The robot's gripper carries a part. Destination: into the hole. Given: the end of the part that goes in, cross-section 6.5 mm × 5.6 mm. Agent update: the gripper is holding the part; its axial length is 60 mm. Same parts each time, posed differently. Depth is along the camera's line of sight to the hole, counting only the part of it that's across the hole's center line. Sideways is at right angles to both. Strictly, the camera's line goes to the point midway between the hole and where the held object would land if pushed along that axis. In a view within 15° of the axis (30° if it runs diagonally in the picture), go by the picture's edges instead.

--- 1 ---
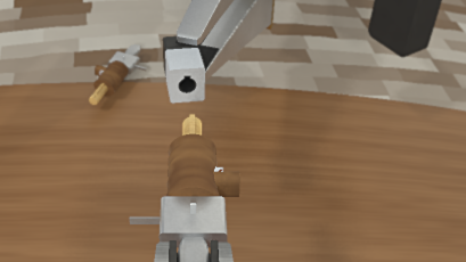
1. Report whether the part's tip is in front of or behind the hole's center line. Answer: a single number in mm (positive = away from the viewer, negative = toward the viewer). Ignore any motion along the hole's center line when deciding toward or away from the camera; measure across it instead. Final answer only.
-4.5
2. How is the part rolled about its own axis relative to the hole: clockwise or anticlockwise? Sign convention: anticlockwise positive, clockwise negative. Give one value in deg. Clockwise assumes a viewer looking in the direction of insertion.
0
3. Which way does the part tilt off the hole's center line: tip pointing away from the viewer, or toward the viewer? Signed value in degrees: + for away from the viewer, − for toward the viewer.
2
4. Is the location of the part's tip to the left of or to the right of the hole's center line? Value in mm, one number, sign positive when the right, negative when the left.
-1.3
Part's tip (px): [192, 123]
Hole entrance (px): [187, 85]
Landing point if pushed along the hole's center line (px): [180, 75]

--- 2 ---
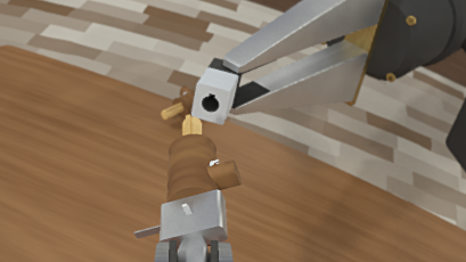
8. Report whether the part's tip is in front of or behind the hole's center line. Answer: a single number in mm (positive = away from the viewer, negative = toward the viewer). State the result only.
-6.3
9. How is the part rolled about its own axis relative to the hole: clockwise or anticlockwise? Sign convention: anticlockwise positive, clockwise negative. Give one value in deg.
29
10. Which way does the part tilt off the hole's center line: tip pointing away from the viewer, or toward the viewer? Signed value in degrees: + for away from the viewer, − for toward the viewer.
0
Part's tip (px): [192, 123]
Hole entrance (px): [210, 104]
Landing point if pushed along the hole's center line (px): [212, 87]

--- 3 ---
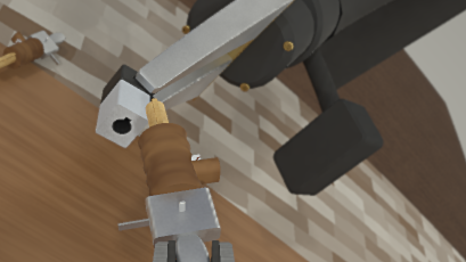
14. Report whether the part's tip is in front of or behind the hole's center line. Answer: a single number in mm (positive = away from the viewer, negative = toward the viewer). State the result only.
-14.6
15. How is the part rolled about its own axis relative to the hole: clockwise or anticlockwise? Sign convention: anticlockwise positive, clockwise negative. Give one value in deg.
38
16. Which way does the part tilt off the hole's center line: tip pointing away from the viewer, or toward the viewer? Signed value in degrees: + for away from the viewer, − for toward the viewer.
-6
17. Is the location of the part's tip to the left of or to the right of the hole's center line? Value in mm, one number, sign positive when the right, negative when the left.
9.5
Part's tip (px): [154, 107]
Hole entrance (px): [121, 126]
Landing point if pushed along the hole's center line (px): [155, 91]

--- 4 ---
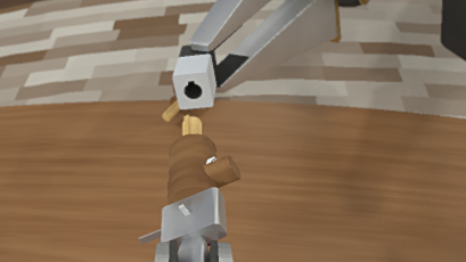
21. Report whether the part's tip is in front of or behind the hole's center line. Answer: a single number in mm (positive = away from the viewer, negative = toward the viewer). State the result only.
-3.8
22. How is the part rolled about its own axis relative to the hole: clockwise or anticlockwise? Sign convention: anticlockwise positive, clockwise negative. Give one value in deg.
19
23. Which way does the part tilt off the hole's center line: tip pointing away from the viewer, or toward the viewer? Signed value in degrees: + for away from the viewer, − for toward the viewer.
-2
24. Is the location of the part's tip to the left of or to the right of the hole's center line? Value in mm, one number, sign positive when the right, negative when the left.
1.9
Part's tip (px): [192, 123]
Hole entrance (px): [193, 91]
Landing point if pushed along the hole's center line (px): [200, 83]

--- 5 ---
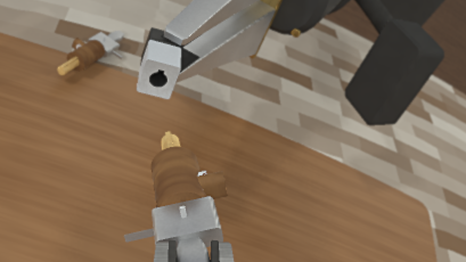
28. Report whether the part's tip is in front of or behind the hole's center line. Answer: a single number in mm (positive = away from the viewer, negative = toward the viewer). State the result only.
3.9
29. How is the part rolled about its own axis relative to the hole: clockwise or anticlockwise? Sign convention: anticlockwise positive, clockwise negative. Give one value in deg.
28
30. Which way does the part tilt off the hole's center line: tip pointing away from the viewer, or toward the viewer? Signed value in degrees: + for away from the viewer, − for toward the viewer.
8
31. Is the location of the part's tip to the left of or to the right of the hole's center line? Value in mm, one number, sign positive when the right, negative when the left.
5.0
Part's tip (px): [169, 141]
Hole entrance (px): [158, 79]
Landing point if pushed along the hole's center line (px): [172, 89]
